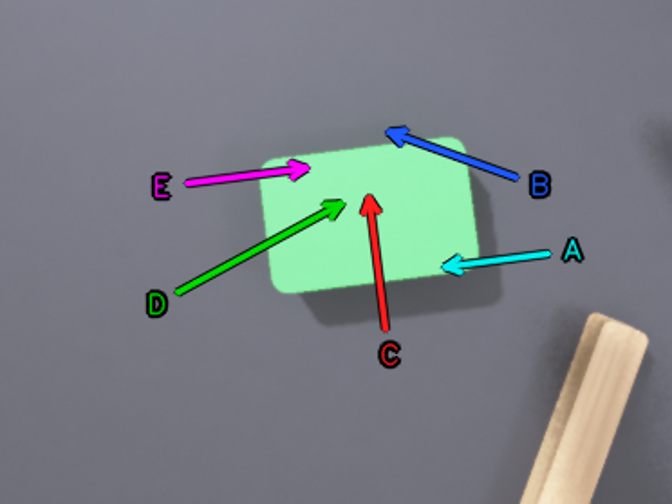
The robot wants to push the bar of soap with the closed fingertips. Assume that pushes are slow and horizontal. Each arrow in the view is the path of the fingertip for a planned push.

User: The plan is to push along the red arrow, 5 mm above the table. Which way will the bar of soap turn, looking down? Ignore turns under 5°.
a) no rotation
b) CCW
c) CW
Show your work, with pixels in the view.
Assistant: The push goes from [385, 329] to [369, 198].
In the view, it goes mostly up.
The center of mass is at [370, 214].
The push's line passes through the center of mass.
Pushing up, through the center of mass, slides it with almost no turn.
Answer: a
